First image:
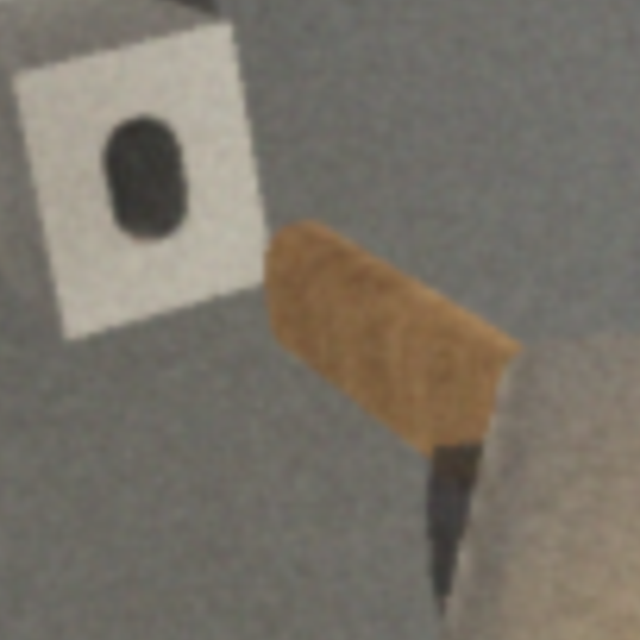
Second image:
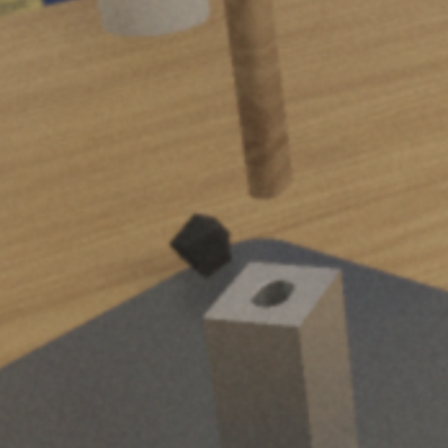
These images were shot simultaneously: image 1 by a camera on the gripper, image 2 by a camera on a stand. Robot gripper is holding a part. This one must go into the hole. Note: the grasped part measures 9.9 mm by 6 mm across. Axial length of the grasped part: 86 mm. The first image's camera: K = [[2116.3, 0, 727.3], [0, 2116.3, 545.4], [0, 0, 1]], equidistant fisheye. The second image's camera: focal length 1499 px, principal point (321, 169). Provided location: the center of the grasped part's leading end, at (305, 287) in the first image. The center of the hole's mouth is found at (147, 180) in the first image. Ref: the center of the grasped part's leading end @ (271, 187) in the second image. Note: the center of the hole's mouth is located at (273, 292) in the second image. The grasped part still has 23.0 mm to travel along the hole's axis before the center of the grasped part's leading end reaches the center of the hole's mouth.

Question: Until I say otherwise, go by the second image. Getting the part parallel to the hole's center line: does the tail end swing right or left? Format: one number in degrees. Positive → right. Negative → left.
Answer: 0
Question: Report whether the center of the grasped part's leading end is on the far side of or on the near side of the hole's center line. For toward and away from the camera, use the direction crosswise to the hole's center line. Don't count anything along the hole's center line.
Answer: near side
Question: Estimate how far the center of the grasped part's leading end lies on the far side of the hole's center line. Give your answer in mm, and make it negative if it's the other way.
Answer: -6.0
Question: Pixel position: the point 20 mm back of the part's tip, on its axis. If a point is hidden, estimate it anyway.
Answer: (257, 76)
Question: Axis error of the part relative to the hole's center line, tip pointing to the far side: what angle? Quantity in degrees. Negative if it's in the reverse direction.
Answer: 1
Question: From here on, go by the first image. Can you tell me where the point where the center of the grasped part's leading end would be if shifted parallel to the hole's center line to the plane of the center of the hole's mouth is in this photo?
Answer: (204, 223)
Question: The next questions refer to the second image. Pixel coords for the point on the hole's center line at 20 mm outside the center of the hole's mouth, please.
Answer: (261, 191)
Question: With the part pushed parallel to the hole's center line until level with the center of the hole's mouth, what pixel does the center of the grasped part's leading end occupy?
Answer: (284, 307)
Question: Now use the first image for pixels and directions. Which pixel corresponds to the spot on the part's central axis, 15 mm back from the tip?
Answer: (388, 344)
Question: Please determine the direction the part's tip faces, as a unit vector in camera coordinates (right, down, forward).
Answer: [-0.53, -0.35, 0.77]
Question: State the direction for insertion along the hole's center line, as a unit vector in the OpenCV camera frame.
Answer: [-0.53, -0.33, 0.78]
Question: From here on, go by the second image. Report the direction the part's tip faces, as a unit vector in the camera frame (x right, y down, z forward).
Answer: [0.10, 0.91, 0.40]
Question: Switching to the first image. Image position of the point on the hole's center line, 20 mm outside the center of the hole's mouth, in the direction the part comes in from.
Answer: (227, 230)
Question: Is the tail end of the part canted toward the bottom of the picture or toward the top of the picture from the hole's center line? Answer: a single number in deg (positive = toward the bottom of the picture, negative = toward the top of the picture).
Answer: 1
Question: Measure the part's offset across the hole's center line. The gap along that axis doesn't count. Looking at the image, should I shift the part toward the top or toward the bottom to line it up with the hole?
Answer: Shift it toward the top of the image.
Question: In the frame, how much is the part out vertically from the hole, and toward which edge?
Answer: 4.3 mm, toward the bottom edge
